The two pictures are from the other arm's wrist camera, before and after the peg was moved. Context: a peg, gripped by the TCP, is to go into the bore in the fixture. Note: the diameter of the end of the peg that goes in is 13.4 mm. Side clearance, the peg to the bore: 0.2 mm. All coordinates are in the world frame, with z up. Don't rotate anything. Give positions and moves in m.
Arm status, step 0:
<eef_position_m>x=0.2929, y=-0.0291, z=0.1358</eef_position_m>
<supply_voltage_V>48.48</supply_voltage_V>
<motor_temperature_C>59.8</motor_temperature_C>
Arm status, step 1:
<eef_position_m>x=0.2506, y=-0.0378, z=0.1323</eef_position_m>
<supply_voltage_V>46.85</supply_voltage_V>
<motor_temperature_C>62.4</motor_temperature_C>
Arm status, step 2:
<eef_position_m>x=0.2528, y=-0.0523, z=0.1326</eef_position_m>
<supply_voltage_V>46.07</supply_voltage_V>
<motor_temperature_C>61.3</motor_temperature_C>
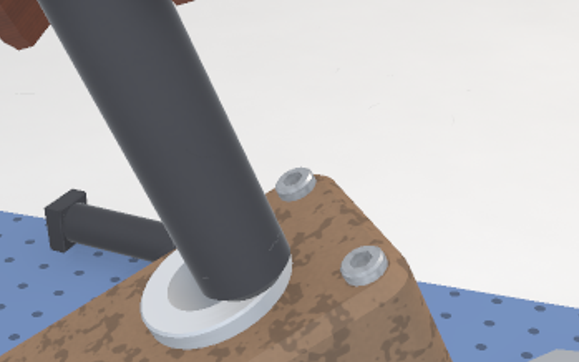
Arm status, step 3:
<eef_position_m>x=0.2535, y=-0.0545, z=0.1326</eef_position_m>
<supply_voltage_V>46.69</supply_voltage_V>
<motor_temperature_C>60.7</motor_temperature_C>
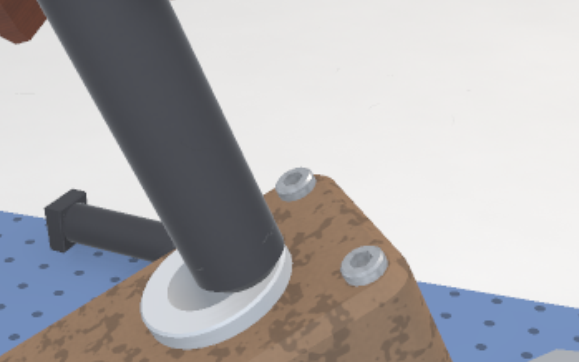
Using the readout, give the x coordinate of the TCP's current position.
0.2535
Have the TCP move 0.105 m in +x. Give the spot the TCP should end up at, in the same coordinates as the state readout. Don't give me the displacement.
x=0.3585, y=-0.0545, z=0.1326
